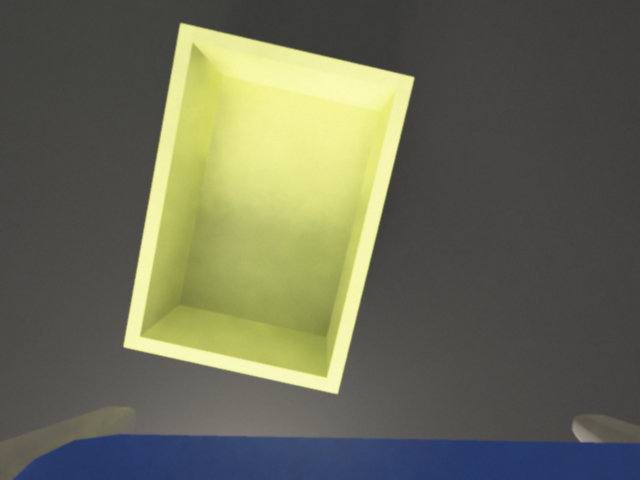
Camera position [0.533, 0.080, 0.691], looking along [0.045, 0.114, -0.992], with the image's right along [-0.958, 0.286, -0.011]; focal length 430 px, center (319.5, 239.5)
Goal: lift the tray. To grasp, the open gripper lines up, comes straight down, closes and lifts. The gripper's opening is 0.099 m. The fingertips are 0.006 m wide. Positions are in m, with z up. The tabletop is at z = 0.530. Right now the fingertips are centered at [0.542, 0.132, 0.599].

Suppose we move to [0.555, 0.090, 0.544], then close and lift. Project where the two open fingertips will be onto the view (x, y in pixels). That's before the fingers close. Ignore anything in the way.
[129, 231] and [416, 235]

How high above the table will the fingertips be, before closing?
0.014 m

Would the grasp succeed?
Yes

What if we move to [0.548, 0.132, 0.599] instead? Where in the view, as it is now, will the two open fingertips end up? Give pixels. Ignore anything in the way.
[108, 424] and [543, 432]
